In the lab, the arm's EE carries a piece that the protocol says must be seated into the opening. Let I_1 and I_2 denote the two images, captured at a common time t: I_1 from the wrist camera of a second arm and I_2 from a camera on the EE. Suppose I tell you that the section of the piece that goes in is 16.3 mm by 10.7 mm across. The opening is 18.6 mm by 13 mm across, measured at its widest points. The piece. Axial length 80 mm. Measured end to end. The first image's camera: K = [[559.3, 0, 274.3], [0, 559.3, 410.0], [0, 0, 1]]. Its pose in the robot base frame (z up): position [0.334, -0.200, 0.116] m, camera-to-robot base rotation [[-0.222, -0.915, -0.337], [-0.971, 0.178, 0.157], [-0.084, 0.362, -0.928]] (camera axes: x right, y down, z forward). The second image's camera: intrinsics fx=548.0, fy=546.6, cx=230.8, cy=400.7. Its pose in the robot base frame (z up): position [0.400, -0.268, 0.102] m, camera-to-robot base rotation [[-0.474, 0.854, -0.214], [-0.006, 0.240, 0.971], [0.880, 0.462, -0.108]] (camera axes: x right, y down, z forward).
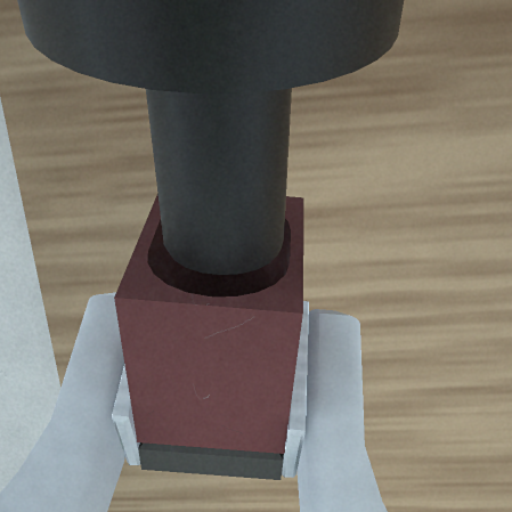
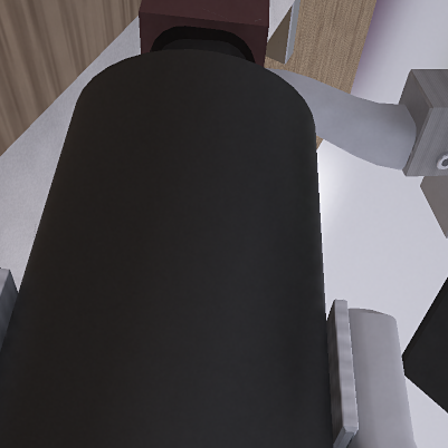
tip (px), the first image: [225, 228]
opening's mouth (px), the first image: [222, 240]
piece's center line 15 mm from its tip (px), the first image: [220, 42]
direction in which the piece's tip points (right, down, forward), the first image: [-0.04, 0.69, 0.72]
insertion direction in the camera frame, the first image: [-0.07, 0.69, 0.72]
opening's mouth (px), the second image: [202, 68]
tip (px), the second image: [202, 71]
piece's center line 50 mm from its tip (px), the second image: [176, 294]
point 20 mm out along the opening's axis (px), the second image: [192, 137]
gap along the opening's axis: 1.3 mm
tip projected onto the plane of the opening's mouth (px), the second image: [203, 67]
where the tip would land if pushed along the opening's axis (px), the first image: [225, 241]
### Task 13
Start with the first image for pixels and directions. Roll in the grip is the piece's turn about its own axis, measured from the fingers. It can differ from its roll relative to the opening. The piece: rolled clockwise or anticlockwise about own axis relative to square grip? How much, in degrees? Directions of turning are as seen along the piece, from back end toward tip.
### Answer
anticlockwise, 3.1°
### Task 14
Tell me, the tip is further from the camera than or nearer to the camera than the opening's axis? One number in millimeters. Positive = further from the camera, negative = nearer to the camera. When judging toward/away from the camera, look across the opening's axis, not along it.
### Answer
-0.2
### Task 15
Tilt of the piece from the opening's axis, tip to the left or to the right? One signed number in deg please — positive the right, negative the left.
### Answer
2.1
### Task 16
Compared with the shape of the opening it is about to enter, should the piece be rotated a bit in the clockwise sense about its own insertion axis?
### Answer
Yes
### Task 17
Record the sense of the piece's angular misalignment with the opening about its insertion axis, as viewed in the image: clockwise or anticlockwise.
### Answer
anticlockwise
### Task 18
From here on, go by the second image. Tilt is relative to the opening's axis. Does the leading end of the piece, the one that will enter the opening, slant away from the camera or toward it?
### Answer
toward
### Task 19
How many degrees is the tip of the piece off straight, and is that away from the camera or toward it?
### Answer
2.0°, toward the camera
